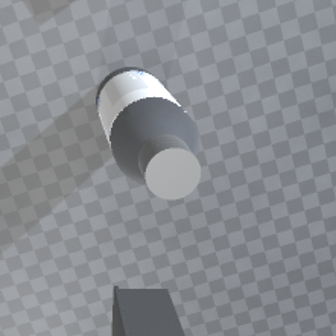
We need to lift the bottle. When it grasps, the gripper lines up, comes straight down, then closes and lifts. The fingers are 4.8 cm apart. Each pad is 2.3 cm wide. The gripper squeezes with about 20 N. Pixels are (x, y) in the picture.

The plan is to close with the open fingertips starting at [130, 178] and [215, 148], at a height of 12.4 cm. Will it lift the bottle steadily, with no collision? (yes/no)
yes
